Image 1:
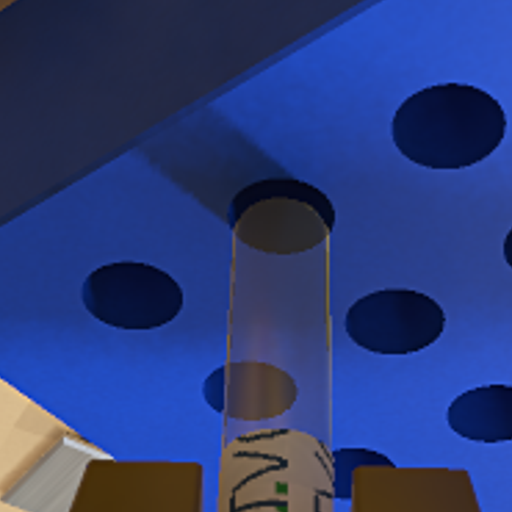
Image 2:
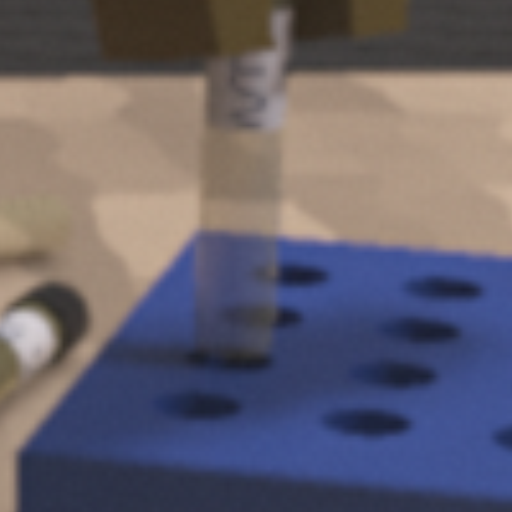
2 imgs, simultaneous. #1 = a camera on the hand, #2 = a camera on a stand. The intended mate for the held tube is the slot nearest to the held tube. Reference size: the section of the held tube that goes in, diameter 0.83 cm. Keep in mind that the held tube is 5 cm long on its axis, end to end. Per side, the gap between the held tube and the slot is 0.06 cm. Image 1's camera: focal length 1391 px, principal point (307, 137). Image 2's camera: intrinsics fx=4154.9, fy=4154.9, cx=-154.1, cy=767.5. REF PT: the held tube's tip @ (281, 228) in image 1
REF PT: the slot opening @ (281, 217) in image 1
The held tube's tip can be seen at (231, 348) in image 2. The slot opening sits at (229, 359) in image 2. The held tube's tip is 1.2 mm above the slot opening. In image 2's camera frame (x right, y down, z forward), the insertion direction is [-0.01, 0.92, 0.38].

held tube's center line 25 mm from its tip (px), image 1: (276, 468)
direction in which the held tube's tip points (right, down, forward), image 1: [0.00, -0.66, 0.75]
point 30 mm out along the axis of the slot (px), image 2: (244, 81)
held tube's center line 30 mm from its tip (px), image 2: (246, 69)
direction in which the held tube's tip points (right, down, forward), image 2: [-0.02, 0.93, 0.37]
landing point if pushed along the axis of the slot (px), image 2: (231, 359)
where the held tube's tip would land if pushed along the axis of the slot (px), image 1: (281, 218)
